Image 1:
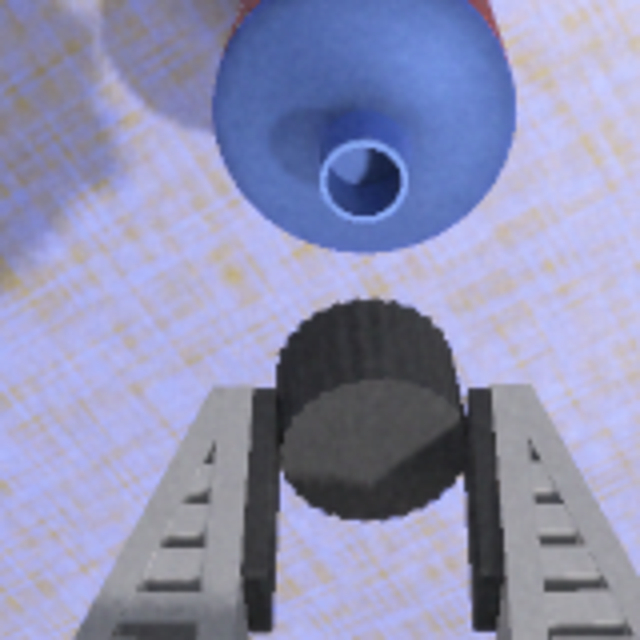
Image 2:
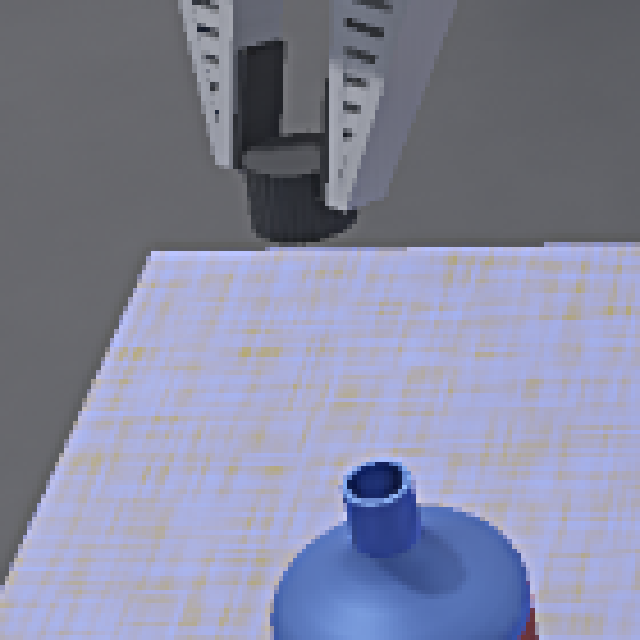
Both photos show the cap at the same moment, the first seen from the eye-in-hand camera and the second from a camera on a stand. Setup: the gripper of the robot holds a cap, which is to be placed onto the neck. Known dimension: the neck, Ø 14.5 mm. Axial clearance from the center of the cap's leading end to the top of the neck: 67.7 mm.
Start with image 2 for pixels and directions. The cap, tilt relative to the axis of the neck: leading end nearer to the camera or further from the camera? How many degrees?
nearer, 9.0 degrees
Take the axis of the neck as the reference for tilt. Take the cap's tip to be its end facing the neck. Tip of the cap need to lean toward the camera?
No
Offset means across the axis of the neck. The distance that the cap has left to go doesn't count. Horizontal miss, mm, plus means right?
-4 mm
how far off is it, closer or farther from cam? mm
closer, 3 mm
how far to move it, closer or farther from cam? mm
farther, 3 mm
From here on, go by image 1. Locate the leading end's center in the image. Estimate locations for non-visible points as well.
[364, 370]
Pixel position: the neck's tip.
[363, 182]
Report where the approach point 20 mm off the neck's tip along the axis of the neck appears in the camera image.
[363, 234]
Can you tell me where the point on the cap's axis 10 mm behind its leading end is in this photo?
[372, 428]
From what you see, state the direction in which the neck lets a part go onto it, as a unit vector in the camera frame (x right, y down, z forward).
[0.01, -0.49, 0.87]
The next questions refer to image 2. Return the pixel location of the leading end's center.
[305, 220]
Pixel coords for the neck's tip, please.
[376, 481]
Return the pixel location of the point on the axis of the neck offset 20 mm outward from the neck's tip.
[361, 404]
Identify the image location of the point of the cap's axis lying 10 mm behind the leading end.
[298, 172]
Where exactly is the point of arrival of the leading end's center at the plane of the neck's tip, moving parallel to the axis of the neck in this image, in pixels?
[359, 494]
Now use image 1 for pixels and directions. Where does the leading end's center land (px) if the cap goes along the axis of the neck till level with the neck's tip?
[366, 154]
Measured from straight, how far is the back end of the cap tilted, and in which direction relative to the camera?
8.4°, away from the camera
